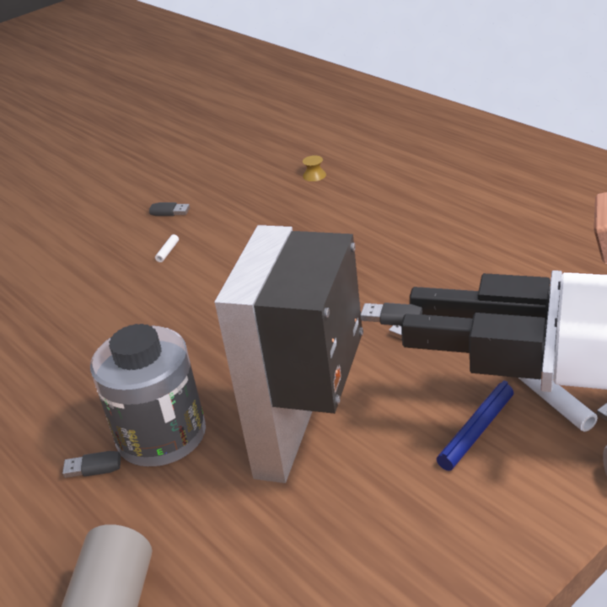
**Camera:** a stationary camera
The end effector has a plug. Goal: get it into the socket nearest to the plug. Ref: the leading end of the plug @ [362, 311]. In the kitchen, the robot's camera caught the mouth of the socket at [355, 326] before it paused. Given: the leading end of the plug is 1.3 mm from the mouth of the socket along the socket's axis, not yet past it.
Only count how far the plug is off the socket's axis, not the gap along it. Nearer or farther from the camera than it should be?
farther
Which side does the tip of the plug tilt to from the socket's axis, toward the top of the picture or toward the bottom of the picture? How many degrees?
0 deg
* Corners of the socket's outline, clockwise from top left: [357, 317], [358, 323], [353, 336], [353, 330]
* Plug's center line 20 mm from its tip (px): [395, 314]
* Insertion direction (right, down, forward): [-0.96, -0.07, 0.28]
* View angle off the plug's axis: 78 deg
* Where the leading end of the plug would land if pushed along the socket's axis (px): [360, 311]
